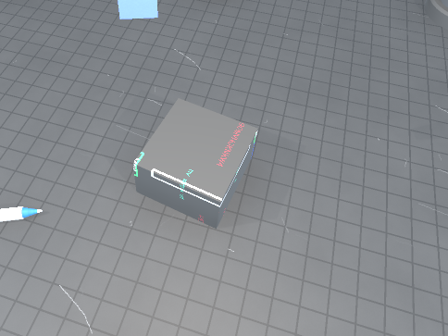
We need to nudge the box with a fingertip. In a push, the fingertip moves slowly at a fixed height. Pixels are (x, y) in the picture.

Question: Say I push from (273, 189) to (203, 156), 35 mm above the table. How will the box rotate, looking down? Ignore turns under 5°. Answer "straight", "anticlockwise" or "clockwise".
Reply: straight
